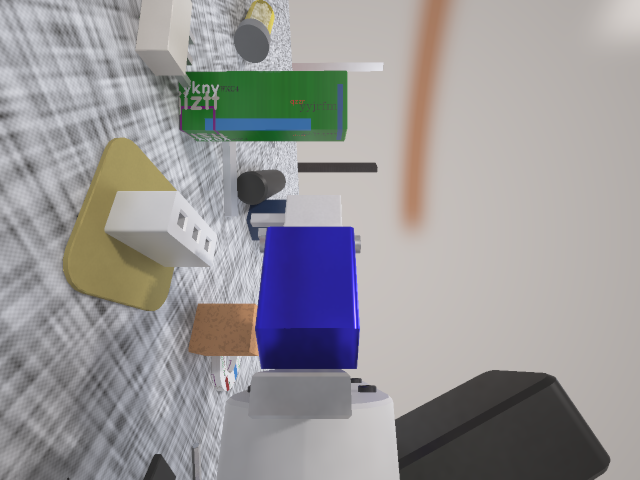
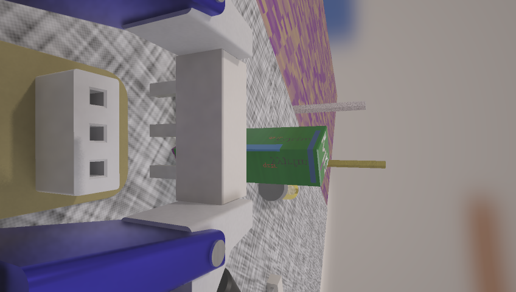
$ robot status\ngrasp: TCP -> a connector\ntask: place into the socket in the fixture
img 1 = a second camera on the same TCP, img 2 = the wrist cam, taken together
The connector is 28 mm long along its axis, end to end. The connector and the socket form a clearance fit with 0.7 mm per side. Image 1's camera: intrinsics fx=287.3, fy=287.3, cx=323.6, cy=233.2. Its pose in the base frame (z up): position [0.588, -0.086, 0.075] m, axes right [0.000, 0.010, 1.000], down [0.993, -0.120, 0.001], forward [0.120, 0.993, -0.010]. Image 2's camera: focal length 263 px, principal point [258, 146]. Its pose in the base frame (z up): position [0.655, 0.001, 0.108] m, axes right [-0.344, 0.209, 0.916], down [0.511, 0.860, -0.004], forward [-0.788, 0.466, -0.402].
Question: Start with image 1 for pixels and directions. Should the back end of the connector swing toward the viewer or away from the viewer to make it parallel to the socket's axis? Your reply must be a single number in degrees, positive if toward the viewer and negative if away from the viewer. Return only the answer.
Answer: 0
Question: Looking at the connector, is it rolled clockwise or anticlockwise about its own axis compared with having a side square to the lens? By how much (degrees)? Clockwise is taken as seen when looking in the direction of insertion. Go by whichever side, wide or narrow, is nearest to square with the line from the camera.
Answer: Clockwise, 24°
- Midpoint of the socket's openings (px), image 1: [196, 233]
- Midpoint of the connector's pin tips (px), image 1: [259, 233]
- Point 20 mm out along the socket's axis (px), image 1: [246, 233]
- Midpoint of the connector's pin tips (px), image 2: [154, 130]
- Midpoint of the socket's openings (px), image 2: [98, 133]
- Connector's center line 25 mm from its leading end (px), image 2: [227, 128]
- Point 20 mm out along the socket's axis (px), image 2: [142, 131]
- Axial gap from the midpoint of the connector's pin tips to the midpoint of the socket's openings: 25.0 mm
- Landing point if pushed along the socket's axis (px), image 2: [98, 132]
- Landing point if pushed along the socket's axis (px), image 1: [196, 233]
